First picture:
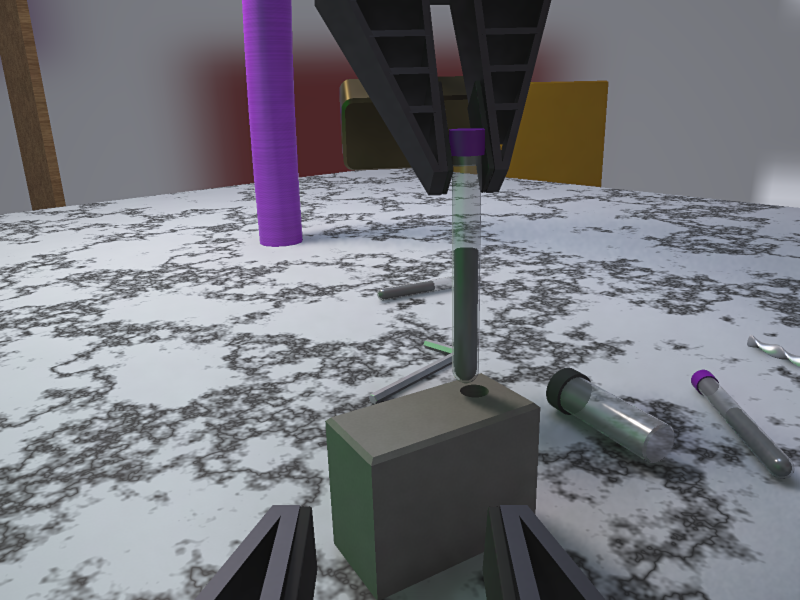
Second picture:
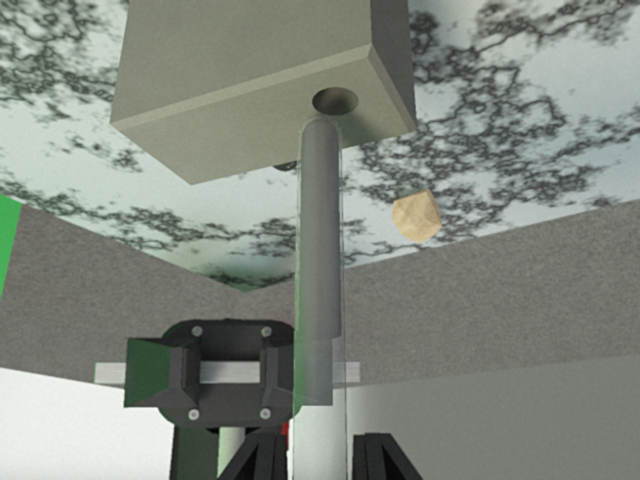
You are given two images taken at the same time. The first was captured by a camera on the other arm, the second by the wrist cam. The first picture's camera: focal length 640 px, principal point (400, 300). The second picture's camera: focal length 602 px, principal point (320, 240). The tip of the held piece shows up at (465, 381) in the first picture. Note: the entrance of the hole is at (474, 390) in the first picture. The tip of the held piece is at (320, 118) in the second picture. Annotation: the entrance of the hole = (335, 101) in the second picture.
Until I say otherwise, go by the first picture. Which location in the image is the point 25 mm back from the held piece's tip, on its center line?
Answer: (465, 309)
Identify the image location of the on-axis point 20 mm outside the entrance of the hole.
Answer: (475, 334)
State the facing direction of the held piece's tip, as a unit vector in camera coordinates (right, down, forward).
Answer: [0.03, 0.95, 0.31]
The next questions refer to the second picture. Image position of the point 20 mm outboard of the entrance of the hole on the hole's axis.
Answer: (336, 189)
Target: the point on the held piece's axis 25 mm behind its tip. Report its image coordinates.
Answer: (320, 232)
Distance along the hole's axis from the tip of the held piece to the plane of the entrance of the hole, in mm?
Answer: 3.8 mm
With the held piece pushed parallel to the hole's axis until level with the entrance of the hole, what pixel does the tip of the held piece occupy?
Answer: (320, 103)
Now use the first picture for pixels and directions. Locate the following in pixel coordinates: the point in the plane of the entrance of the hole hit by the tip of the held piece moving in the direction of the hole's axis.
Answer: (465, 392)
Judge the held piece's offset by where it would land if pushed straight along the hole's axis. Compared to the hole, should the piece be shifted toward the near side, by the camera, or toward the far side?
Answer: Toward the far side, 1.1 mm.
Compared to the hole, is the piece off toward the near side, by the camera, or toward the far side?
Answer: Toward the near side, 1.1 mm.
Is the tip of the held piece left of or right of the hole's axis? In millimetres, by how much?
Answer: 2.9 mm left
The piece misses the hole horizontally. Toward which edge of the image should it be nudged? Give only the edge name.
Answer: right
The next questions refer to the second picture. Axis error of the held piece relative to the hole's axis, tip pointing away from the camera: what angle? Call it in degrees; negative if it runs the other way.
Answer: 0
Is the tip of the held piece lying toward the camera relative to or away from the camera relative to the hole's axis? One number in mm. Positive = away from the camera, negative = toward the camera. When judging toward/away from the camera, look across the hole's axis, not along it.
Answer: +0.4
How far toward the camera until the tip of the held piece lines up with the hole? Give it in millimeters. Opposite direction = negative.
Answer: +0.4
